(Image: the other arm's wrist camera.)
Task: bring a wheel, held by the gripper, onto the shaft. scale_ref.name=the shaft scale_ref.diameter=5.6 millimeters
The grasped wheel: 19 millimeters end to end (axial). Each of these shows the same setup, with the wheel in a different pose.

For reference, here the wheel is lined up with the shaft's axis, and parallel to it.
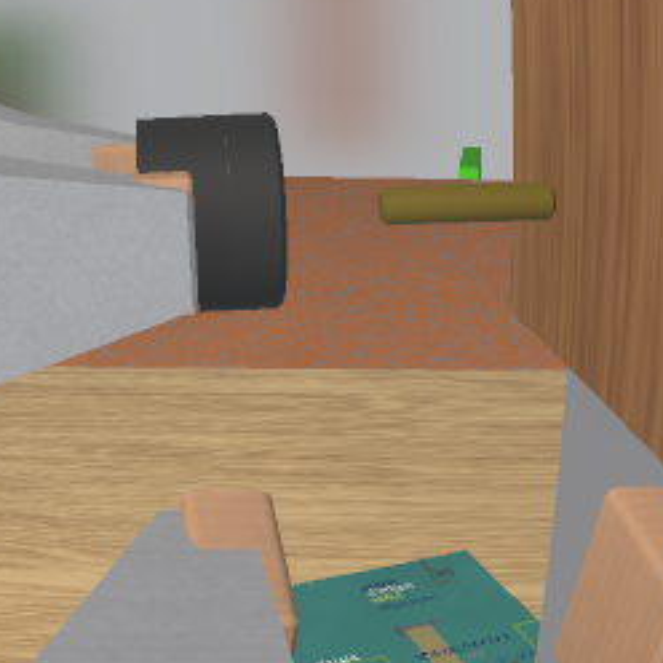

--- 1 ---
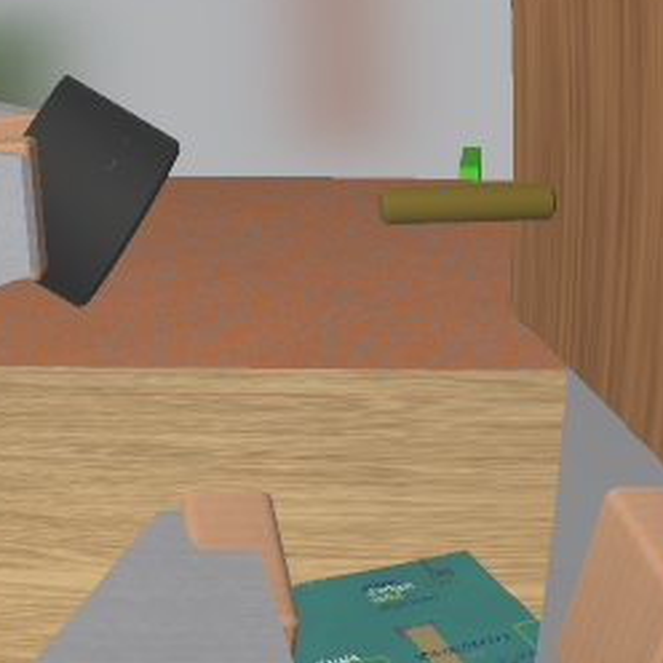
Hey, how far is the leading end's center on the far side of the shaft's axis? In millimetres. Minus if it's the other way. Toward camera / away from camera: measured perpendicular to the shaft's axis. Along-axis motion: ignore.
1.1
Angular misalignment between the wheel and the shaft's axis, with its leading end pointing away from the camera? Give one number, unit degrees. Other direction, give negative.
7
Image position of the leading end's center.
(131, 226)
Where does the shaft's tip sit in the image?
(380, 206)
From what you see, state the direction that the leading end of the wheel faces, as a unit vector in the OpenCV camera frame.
[0.86, 0.51, 0.10]

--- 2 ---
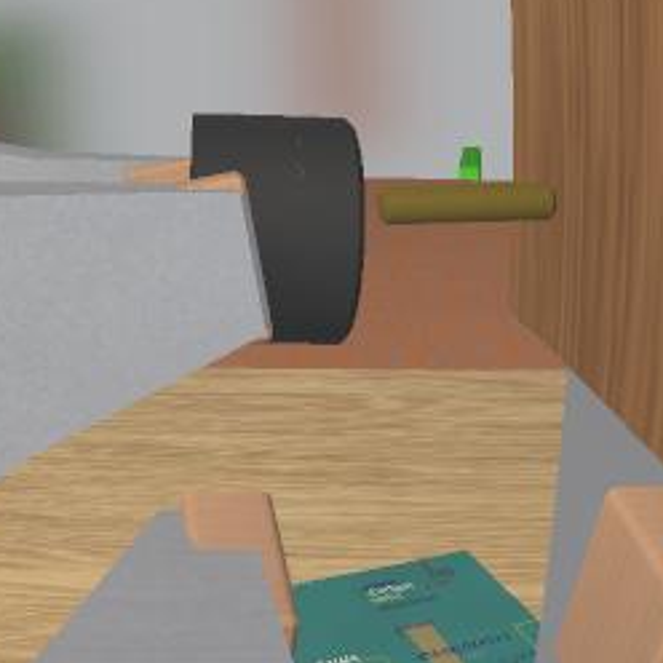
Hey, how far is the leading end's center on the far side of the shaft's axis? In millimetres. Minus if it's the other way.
-21.4
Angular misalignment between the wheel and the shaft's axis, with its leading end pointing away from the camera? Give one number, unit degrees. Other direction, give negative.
1
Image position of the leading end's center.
(346, 231)
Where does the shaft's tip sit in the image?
(380, 206)
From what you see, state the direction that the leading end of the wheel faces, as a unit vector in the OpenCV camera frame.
[1.00, 0.02, -0.06]

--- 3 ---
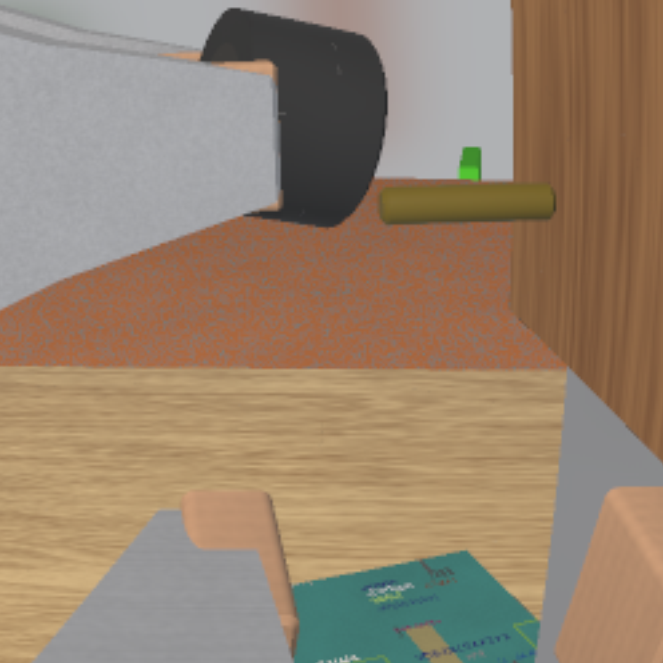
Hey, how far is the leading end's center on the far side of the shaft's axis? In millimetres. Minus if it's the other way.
-1.6
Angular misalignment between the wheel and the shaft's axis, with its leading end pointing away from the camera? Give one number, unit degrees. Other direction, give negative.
16
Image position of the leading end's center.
(344, 131)
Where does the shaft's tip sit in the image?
(380, 206)
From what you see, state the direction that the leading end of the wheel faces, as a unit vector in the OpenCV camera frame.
[0.97, 0.10, 0.22]

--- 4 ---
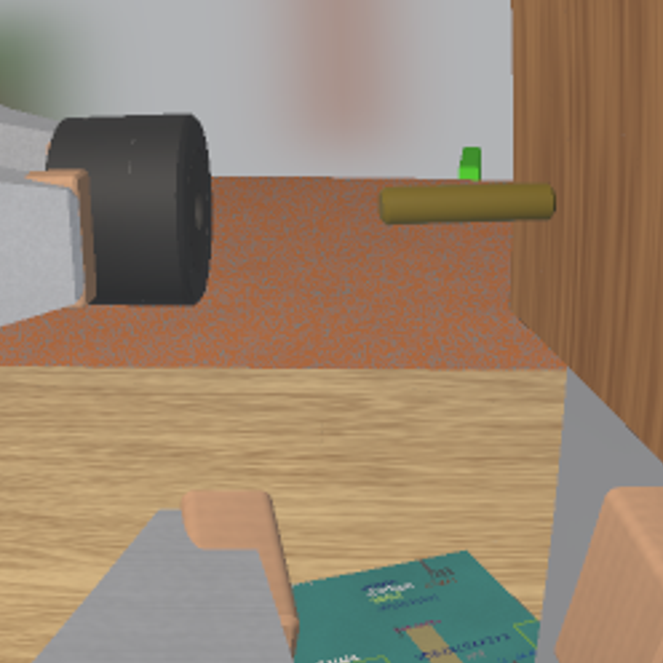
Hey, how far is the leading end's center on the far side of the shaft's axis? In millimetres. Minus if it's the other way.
2.9
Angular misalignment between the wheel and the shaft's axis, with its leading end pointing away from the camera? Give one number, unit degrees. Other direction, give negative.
-10
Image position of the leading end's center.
(198, 209)
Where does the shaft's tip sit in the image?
(380, 206)
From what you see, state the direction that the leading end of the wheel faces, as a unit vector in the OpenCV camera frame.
[0.97, 0.02, -0.25]

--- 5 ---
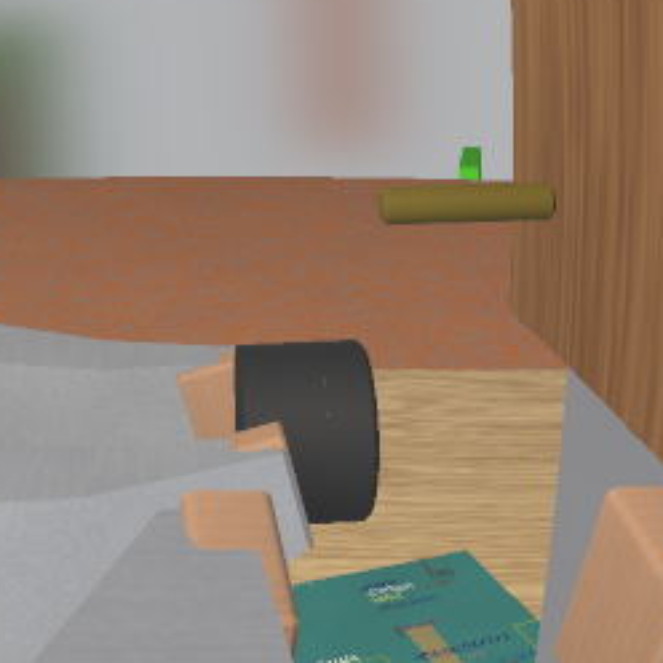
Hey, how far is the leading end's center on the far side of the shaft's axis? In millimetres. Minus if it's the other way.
11.5
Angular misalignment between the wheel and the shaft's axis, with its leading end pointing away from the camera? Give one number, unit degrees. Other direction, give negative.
0
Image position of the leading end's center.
(363, 430)
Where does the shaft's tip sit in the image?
(380, 206)
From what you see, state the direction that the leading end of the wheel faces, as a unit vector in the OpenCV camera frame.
[1.00, -0.05, -0.07]
